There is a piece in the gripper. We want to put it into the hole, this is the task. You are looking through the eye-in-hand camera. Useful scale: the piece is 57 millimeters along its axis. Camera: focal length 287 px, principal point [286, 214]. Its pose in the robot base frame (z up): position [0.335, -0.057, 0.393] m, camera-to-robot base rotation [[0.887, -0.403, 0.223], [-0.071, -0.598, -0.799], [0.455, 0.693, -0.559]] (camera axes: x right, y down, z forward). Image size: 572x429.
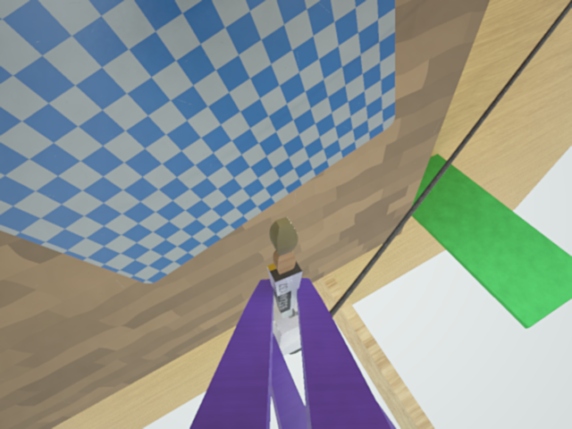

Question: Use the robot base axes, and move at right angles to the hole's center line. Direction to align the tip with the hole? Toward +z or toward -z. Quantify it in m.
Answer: 0.0001 m +z
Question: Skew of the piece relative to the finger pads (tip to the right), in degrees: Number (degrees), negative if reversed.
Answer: 0
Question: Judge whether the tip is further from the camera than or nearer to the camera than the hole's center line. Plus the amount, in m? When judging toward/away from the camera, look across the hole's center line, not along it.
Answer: 0.0018 m nearer
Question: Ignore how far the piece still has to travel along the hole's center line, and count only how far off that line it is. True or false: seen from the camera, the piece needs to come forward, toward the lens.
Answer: False
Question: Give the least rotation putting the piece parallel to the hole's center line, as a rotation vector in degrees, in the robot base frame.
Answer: [0, 0, -5]
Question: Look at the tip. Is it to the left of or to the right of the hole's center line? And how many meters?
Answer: 0.0027 m left
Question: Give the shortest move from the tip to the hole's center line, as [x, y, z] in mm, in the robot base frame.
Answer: [3.2, -0.7, 0.1]
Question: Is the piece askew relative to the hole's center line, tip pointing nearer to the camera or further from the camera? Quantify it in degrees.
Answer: 3° further
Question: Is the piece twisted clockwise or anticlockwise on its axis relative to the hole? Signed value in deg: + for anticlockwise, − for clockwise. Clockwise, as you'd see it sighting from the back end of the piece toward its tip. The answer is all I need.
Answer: -2
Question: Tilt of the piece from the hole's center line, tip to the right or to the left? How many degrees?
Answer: 4° right
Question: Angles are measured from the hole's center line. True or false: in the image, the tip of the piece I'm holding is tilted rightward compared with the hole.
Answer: True
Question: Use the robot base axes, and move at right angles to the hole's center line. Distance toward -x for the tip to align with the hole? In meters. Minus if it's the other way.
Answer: -0.0032
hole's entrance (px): [292, 311]
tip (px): [285, 312]
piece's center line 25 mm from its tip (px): [284, 281]
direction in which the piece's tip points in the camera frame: [0.01, 0.70, 0.71]
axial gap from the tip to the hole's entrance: 0.0018 m
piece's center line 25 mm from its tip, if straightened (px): [290, 278]
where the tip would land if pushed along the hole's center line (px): [285, 314]
